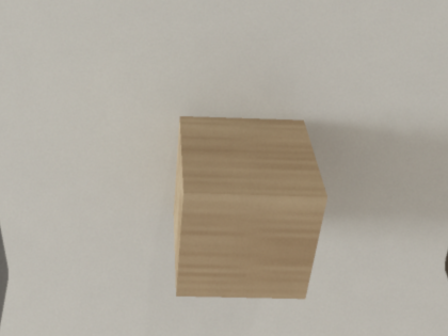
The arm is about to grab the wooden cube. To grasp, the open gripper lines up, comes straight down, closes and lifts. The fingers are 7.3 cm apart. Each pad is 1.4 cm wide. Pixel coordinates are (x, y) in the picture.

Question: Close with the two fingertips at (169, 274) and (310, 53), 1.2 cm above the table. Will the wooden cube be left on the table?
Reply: No.
